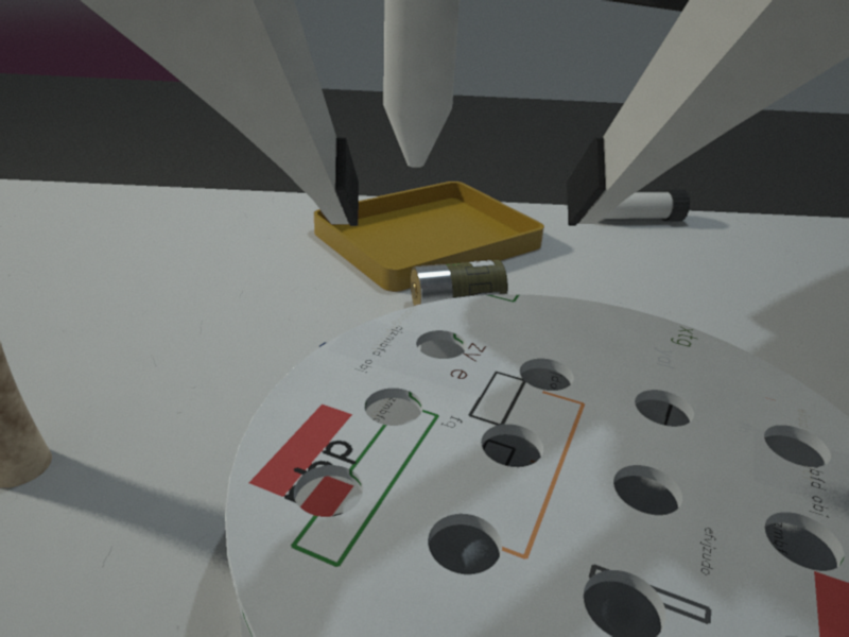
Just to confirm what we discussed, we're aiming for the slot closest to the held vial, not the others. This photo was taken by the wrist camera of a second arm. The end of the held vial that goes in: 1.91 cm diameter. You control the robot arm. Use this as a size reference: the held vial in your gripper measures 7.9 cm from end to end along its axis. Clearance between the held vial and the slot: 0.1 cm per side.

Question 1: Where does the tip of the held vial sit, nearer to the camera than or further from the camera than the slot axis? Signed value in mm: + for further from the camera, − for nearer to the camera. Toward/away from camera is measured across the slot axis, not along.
4.9
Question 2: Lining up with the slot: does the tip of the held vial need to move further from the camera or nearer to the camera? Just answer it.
nearer
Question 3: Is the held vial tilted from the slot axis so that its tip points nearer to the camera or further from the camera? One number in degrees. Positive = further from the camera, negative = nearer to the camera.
3
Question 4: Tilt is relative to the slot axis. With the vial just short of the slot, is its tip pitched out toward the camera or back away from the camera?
Back away from the camera
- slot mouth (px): [393, 406]
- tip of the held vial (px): [415, 164]
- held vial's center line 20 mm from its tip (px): [418, 95]
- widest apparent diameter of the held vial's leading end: 16 px
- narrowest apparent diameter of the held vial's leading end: 6 px
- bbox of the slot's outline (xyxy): [364, 387, 422, 425]
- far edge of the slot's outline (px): [394, 387]
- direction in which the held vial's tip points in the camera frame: [-0.05, 0.82, 0.58]
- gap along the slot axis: 87.5 mm
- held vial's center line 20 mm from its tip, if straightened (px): [418, 93]
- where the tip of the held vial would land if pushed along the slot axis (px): [406, 397]
